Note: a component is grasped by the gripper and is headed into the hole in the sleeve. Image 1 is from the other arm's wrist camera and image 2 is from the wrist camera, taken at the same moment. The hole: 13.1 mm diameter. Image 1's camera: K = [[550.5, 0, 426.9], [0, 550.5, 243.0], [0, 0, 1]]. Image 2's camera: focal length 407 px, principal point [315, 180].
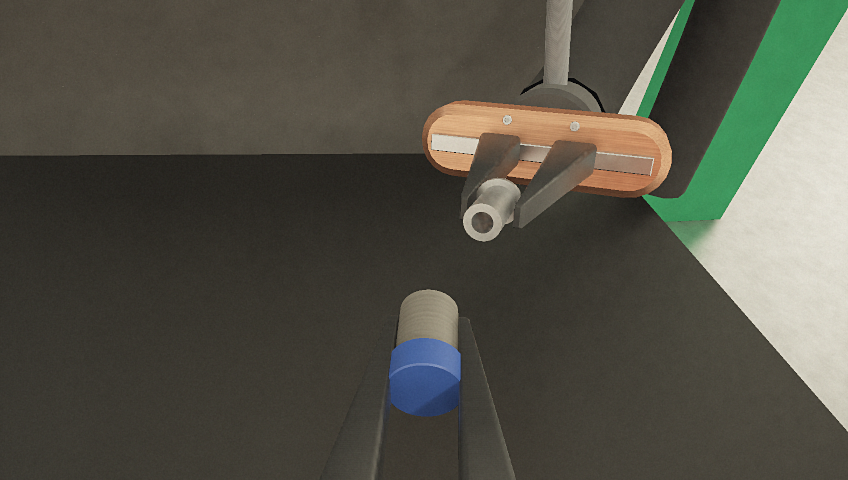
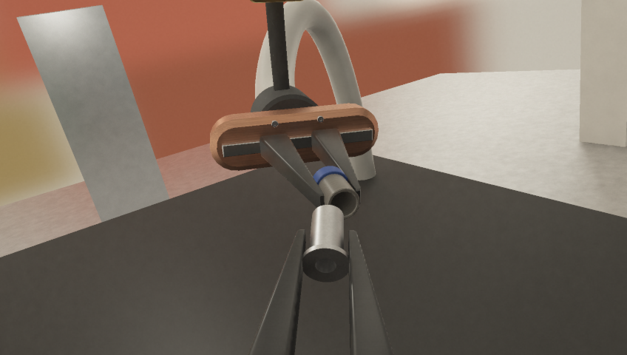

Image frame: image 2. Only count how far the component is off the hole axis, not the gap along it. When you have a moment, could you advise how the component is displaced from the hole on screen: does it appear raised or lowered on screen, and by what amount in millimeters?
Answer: Raised, 10.2 mm

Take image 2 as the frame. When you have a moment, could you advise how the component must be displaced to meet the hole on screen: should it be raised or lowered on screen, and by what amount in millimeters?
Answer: Lowered, 10.2 mm

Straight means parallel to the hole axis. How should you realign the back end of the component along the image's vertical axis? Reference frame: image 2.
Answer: Tilt it up

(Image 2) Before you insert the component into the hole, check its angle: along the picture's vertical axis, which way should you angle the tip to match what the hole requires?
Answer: Down

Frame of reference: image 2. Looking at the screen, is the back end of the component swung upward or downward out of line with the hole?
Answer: downward

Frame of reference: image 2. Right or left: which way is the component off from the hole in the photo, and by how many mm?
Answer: Left, 16.4 mm

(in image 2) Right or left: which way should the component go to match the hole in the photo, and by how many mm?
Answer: Right, 16.4 mm

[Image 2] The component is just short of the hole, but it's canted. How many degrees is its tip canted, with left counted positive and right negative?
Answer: -16°

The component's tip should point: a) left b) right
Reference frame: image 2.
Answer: a
